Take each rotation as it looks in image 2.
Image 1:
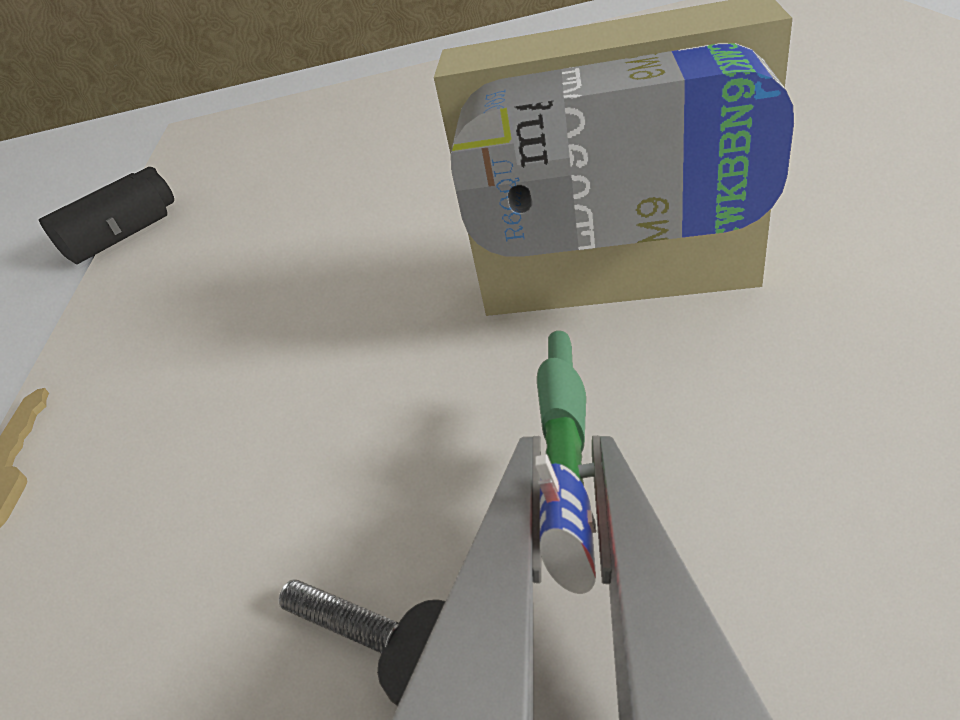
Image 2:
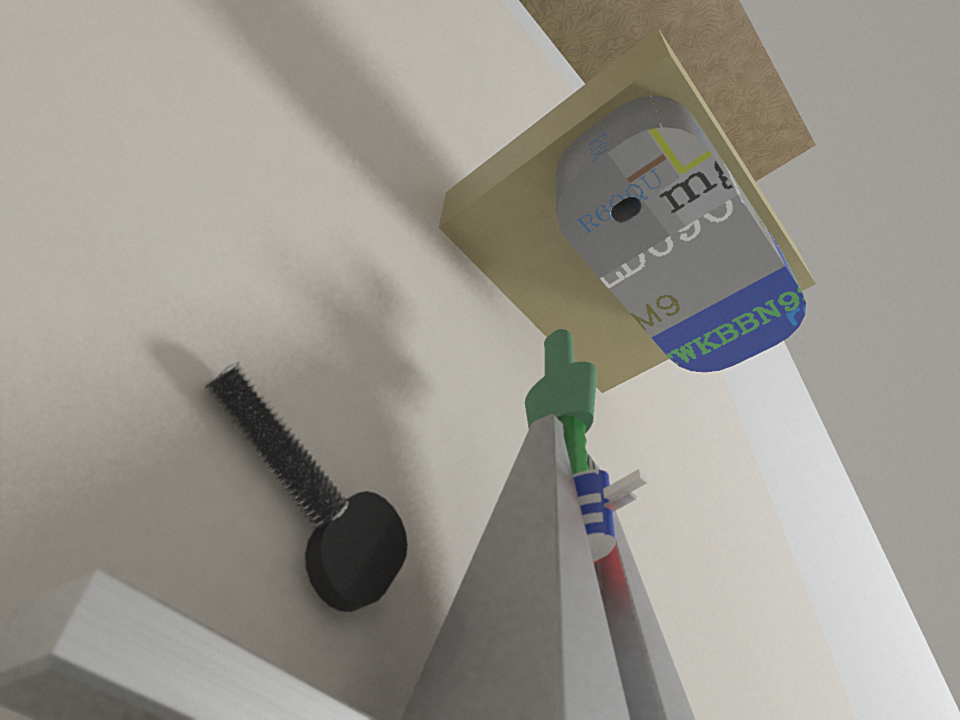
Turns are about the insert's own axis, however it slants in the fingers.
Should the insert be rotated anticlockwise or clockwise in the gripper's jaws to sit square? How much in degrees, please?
Clockwise, 14 degrees
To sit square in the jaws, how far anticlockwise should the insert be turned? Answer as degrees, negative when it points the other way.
-14
